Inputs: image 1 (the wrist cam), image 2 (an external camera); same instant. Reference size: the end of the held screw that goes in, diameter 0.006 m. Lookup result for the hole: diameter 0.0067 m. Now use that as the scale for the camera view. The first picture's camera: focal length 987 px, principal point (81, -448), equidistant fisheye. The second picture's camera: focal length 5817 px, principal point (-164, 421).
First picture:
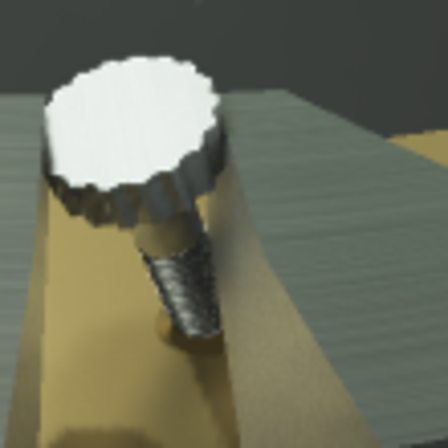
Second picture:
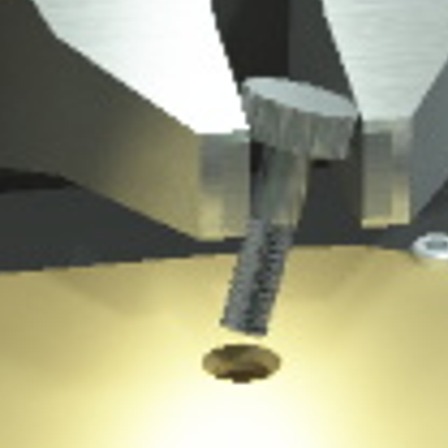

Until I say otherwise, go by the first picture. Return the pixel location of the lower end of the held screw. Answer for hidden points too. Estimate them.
(204, 314)

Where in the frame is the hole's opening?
(204, 324)

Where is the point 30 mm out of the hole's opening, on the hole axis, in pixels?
(223, 71)

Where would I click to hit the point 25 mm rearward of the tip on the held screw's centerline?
(135, 148)

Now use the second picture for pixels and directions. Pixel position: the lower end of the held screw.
(243, 329)

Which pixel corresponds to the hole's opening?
(241, 363)

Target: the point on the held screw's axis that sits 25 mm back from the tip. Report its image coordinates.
(297, 126)

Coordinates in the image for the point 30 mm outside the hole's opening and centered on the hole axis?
(243, 132)

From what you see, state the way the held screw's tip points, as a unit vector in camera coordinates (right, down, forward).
[-0.23, 0.93, 0.28]

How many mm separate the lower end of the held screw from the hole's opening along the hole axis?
3 mm

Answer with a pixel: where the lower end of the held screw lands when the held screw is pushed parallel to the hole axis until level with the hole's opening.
(243, 354)

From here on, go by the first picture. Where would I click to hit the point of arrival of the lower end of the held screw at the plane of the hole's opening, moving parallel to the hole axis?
(201, 338)

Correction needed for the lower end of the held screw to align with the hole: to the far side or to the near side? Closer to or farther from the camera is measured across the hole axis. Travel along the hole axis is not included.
Far side

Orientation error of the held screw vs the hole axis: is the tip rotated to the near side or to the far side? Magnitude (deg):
Far side, 13°

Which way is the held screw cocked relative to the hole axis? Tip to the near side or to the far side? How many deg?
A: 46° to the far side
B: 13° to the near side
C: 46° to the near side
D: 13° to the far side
D

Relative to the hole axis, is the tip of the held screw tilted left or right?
Right

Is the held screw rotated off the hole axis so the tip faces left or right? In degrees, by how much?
Right, 14°
